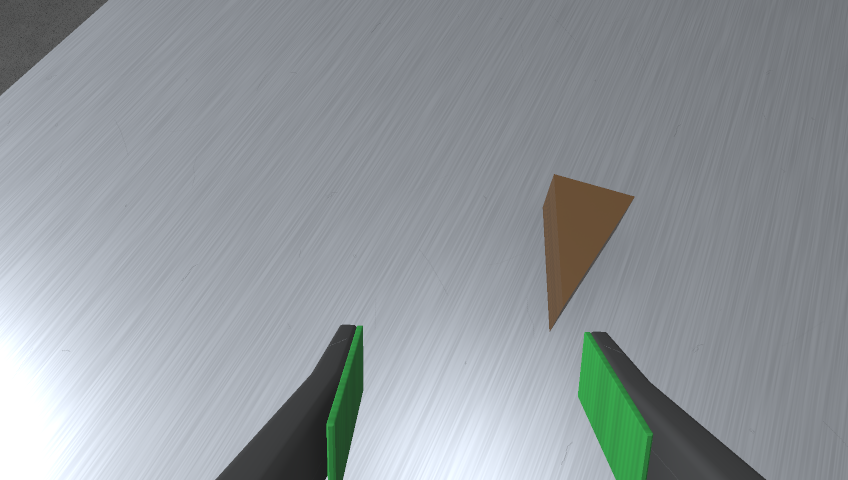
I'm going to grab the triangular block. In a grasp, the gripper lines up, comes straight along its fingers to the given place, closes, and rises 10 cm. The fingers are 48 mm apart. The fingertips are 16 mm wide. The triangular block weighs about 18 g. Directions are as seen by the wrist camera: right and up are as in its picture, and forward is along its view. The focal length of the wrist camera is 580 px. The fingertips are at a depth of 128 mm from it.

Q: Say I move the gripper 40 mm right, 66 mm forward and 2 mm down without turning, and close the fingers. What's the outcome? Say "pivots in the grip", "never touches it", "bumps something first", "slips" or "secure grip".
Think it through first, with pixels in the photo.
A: Open fingertips: (503, 323) and (647, 327)
Their height above the table: 22 mm
Way in: clear.
Between the pads: nothing. They close 3 mm short of it.
Answer: never touches it

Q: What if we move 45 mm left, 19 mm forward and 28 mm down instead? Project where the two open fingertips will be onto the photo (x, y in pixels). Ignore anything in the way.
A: (193, 451) and (382, 457)

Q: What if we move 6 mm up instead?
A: (363, 330) and (580, 336)
